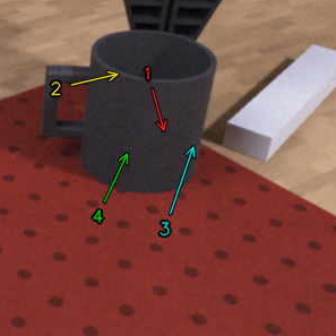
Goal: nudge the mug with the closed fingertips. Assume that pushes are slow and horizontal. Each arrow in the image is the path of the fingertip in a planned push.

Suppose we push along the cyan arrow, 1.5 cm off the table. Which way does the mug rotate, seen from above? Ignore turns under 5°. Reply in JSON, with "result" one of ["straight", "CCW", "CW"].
{"result": "CCW"}
